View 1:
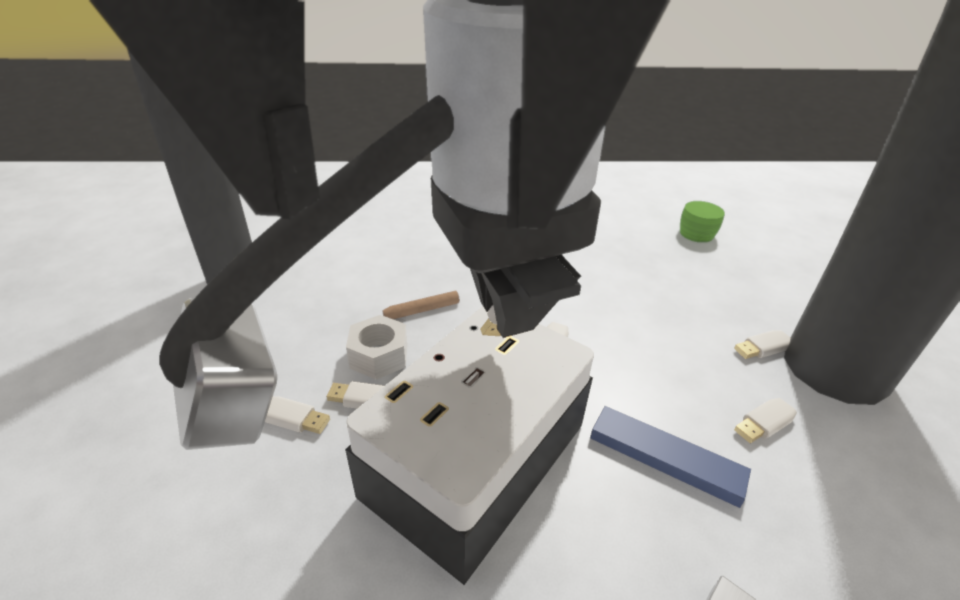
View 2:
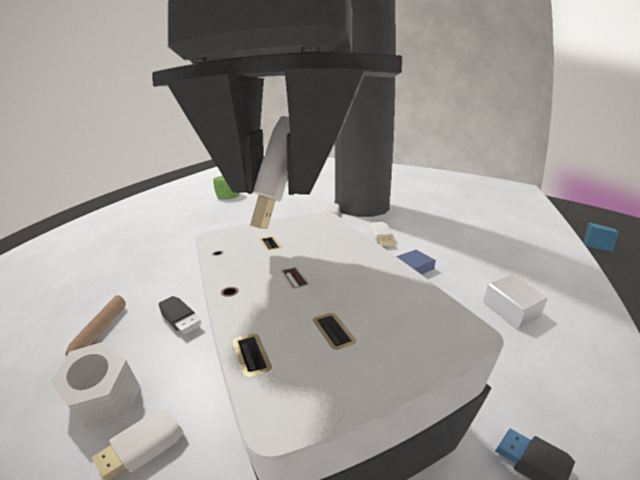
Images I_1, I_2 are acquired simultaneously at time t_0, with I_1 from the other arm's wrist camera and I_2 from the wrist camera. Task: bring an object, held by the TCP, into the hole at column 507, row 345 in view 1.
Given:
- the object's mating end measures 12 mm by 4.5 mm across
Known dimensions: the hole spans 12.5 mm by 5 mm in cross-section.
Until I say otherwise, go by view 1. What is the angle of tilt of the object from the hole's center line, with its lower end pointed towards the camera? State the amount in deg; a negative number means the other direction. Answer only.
-2.9

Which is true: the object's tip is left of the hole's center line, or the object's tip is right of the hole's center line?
Left

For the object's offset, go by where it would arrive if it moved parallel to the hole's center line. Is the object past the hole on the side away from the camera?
No

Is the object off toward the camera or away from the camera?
toward the camera

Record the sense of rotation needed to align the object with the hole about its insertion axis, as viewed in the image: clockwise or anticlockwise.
anticlockwise

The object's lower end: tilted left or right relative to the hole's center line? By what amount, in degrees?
Left, 27.3°

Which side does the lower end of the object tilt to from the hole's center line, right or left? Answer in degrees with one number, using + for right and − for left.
-27.3

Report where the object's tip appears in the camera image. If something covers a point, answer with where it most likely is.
(490, 332)

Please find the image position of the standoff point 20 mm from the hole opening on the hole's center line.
(509, 317)

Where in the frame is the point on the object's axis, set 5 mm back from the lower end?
(494, 327)

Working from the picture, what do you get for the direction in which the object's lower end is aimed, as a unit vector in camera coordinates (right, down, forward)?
[-0.48, 0.64, 0.60]

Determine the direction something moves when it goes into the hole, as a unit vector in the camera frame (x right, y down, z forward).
[-0.03, 0.79, 0.61]

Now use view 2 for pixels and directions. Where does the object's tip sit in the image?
(259, 227)

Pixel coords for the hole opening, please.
(270, 243)

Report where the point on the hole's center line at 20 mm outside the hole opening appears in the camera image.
(266, 198)

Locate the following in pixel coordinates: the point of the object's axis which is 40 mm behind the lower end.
(288, 130)

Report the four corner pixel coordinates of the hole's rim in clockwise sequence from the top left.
(261, 238), (271, 236), (280, 247), (268, 250)

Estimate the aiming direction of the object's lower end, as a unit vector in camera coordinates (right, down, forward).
[-0.28, 0.96, 0.05]

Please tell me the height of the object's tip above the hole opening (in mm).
11.5 mm

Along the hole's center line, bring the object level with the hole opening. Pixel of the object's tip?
(261, 254)

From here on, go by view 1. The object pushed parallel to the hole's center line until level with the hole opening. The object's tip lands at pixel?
(489, 348)

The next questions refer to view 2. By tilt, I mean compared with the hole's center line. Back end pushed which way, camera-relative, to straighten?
Toward the camera.
